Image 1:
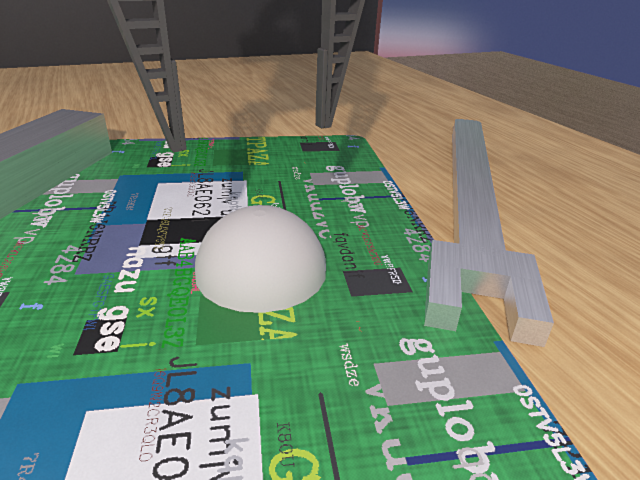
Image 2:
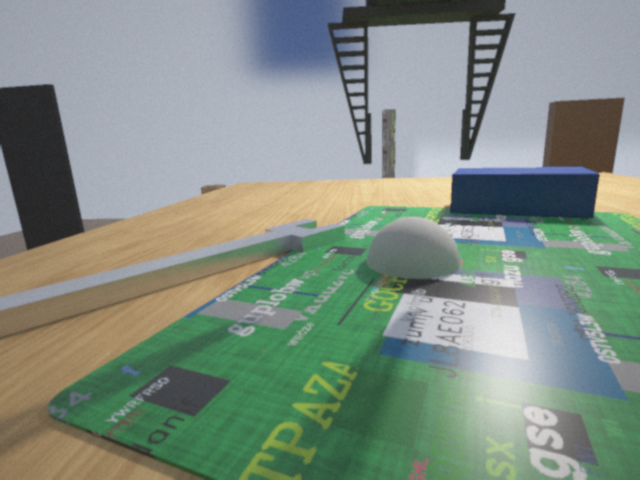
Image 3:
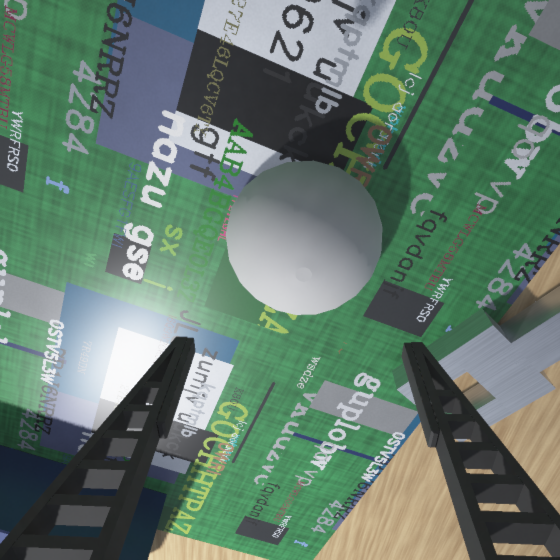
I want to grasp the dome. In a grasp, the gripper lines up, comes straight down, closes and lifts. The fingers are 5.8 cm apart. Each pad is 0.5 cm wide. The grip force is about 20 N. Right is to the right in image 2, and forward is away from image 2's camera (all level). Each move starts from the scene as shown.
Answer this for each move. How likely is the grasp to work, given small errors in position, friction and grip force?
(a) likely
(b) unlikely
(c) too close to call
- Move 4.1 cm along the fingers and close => b
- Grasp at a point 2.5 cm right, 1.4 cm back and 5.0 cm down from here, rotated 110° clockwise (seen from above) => b
